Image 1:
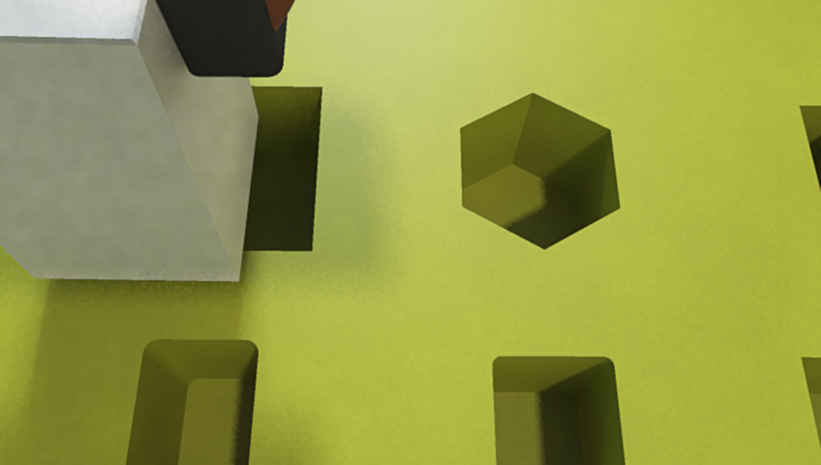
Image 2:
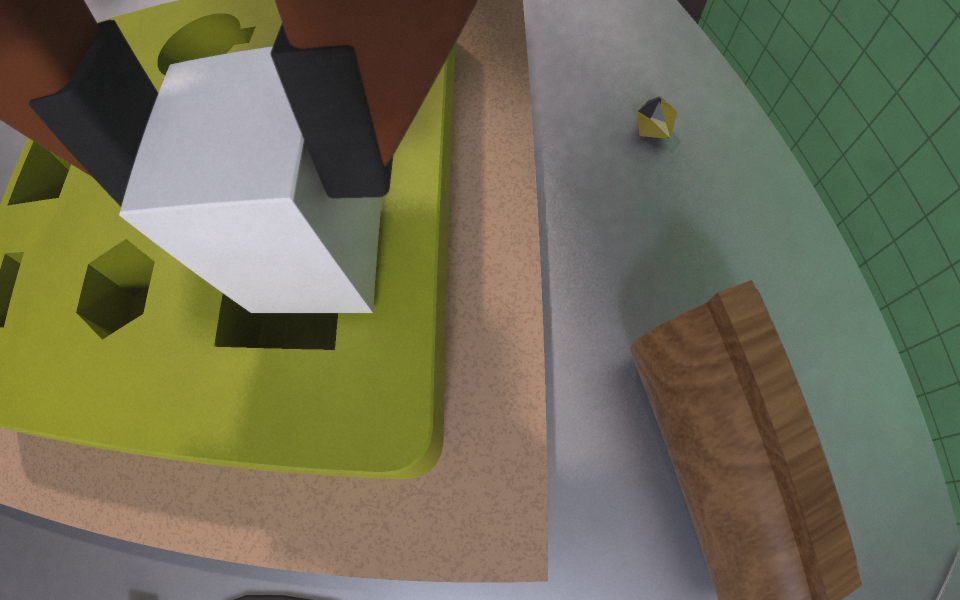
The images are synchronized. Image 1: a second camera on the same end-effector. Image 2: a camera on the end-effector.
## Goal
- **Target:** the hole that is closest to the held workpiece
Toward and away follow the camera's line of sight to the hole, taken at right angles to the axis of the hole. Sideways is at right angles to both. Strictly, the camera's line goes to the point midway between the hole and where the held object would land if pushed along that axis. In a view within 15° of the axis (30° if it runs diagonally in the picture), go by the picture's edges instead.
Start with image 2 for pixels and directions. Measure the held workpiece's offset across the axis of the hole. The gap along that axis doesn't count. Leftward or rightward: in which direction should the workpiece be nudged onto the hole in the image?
Leftward

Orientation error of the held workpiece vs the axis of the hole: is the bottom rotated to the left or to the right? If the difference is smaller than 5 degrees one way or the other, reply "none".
none

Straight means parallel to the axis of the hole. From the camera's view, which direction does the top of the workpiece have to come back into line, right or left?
Right

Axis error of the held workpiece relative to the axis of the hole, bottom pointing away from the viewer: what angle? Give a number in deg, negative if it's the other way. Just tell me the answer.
+2

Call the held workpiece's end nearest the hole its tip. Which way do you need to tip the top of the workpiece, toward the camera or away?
away
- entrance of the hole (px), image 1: (223, 163)
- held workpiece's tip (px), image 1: (154, 193)
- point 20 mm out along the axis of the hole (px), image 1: (193, 94)
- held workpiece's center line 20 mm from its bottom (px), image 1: (113, 118)
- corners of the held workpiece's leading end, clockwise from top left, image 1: (77, 113), (258, 117), (239, 282), (35, 279)
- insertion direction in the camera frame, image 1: [-0.02, 0.41, 0.91]
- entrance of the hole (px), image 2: (279, 286)
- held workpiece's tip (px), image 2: (316, 252)
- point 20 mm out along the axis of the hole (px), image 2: (248, 249)
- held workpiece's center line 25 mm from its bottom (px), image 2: (279, 203)
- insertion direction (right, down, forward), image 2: [0.00, 0.35, 0.93]
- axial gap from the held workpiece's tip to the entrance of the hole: 3.2 mm
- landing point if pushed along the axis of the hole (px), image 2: (320, 258)
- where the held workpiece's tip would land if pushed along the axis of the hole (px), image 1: (160, 202)

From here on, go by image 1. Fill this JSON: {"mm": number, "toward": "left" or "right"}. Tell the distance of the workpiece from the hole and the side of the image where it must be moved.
{"mm": 11.9, "toward": "right"}

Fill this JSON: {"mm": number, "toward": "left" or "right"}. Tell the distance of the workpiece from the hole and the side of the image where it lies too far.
{"mm": 11.9, "toward": "left"}
